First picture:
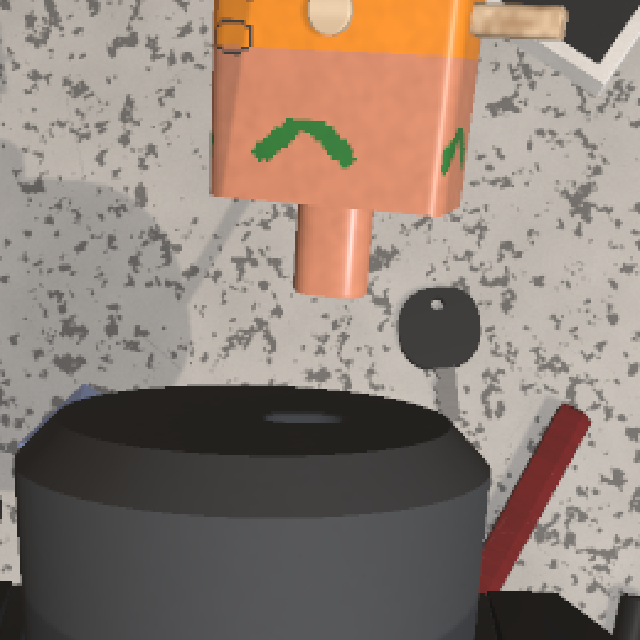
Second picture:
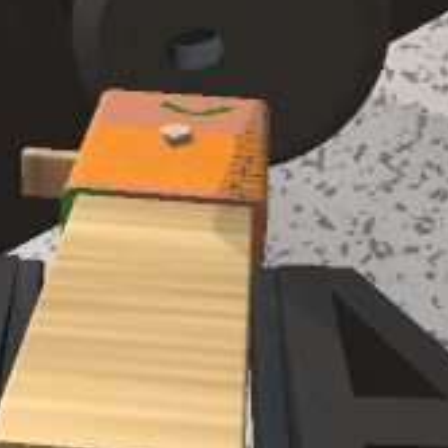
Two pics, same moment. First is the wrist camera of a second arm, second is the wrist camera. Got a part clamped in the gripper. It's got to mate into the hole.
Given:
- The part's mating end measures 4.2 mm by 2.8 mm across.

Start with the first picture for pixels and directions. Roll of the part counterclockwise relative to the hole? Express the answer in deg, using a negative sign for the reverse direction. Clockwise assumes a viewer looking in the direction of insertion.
-19

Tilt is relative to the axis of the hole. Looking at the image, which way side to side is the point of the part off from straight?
Left

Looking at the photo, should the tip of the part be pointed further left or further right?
It should be pointed further right.

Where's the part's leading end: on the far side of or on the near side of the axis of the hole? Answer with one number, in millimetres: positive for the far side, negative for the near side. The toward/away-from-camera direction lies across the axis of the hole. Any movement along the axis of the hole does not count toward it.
2.1

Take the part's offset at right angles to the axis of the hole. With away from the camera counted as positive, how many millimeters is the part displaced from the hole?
2.1 mm

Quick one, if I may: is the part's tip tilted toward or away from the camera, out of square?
Away

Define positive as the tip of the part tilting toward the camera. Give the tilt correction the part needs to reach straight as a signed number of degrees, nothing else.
7
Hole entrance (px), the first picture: (305, 417)
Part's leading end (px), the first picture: (329, 292)
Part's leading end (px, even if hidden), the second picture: (187, 112)
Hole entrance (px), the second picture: (195, 49)
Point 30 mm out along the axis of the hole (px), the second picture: (192, 259)
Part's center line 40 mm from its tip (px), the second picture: (128, 418)
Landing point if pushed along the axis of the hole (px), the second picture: (188, 75)
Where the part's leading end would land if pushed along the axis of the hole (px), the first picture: (324, 411)
